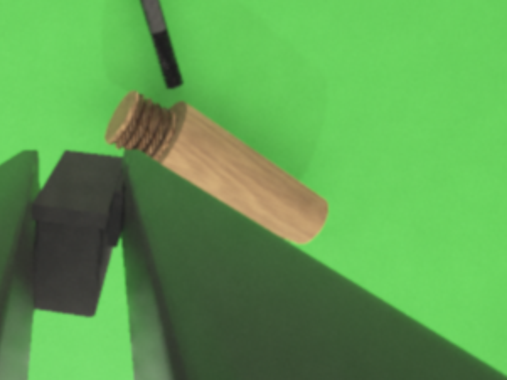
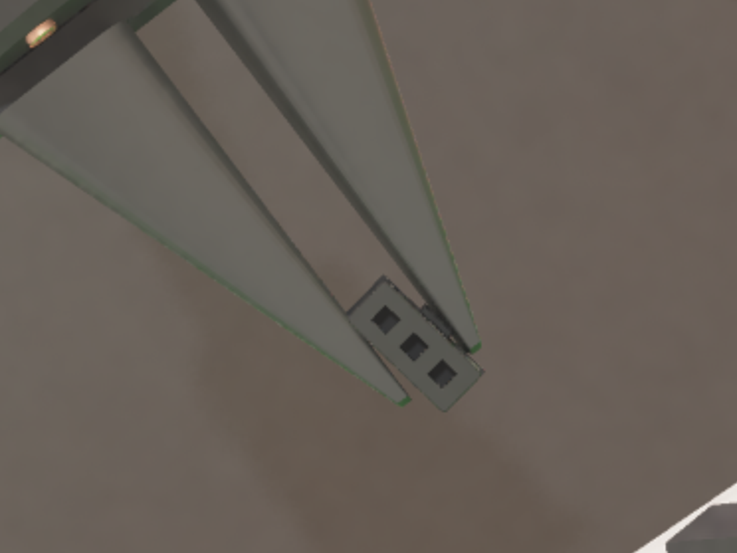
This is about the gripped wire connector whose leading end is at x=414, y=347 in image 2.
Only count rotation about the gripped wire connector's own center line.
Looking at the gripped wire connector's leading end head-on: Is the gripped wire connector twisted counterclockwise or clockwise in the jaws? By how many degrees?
counterclockwise, 9°
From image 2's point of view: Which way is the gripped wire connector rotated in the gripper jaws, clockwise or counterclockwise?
counterclockwise
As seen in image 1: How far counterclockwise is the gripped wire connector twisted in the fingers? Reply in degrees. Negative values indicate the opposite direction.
-9
